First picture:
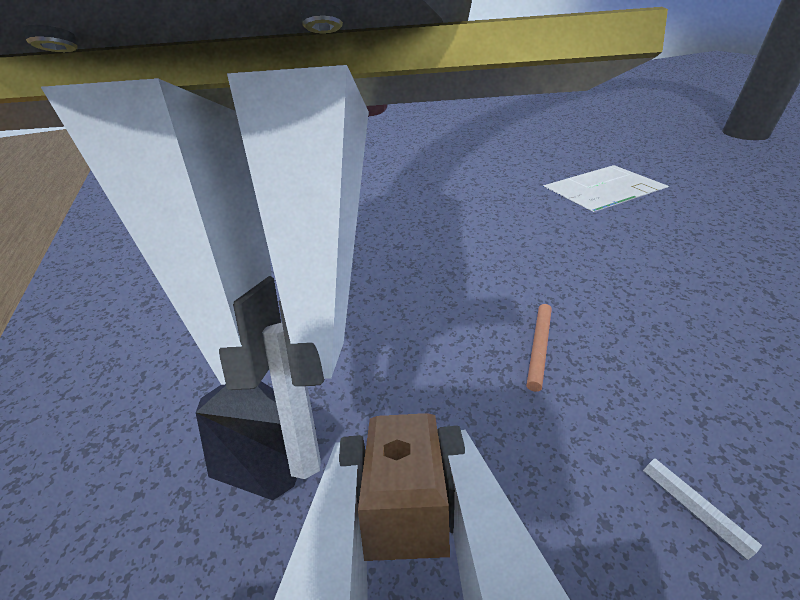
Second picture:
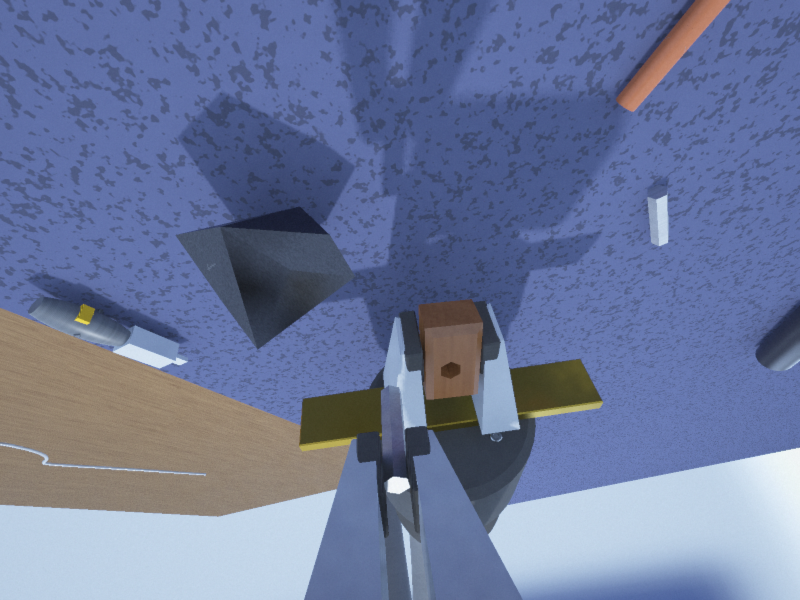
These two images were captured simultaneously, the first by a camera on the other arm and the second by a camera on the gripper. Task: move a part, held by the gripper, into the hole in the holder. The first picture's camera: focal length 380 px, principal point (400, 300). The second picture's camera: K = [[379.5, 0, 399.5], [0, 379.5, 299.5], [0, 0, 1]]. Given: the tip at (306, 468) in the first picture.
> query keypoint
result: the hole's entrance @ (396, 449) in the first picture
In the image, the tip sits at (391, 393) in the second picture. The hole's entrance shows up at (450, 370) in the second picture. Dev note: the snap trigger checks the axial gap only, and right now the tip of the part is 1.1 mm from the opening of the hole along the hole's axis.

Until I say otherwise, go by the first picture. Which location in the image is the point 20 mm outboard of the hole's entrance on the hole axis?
(390, 373)
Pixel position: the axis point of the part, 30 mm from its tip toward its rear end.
(282, 341)
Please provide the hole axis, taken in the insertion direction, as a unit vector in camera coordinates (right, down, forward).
[0.06, 0.95, 0.30]
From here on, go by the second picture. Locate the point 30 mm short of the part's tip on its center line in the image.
(396, 475)
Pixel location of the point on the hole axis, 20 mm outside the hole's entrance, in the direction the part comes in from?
(466, 419)
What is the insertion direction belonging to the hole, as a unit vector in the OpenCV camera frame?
[-0.10, -0.53, 0.85]
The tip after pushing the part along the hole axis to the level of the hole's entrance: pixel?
(390, 390)
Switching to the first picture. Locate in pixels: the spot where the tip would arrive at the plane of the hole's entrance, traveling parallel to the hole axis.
(307, 472)
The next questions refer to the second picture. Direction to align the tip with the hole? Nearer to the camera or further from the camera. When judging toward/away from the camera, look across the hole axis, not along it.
Nearer
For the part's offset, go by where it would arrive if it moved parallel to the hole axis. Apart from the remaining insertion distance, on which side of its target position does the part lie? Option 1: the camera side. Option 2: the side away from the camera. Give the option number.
2
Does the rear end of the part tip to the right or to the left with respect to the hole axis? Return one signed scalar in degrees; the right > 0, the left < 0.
-2
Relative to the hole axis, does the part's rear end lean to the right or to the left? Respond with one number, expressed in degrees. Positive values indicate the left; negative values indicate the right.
2
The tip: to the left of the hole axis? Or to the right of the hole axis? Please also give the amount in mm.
Left, 20 mm
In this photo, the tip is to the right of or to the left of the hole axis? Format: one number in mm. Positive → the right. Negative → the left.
-20
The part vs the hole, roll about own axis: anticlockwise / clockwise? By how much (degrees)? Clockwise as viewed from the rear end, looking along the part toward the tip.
Anticlockwise, 8 degrees
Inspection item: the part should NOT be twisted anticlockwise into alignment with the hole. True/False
True
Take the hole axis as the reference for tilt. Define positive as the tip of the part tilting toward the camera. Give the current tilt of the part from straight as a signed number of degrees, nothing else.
-3
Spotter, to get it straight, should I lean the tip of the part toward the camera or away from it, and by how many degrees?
Toward the camera, 3°
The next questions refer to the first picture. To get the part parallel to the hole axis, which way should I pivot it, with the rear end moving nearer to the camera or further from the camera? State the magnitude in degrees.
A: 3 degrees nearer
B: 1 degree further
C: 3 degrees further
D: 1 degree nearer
A
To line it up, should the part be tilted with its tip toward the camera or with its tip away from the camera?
Tilt it 3° with its tip away from the camera.
